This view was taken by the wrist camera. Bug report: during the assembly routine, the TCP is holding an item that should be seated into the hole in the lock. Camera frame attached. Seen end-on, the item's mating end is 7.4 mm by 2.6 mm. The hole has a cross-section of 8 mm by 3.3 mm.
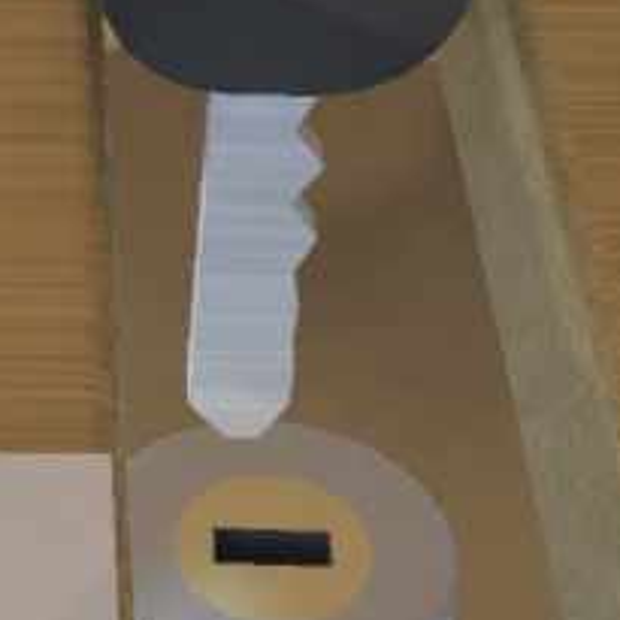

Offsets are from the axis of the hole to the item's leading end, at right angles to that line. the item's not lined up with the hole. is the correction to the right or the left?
to the right

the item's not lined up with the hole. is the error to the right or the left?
to the left

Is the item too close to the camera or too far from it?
Too far

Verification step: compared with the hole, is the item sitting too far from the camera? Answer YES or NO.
YES

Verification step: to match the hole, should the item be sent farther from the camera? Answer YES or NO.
NO
